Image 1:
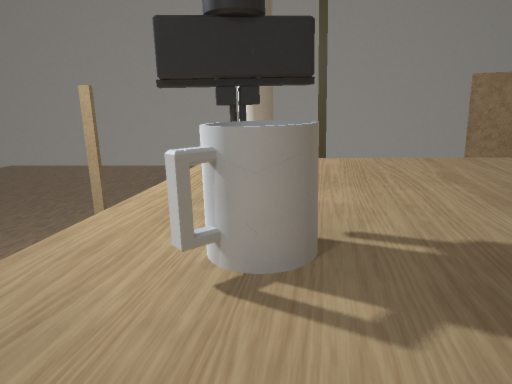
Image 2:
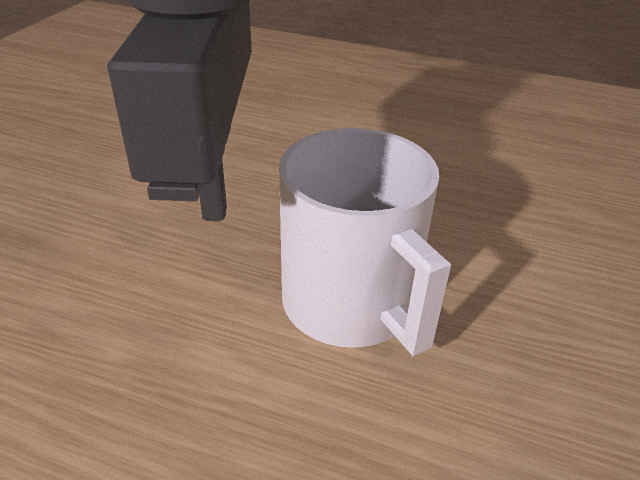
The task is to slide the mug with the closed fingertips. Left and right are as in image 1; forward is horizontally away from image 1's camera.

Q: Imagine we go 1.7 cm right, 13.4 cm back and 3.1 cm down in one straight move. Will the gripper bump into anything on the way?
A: Yes.
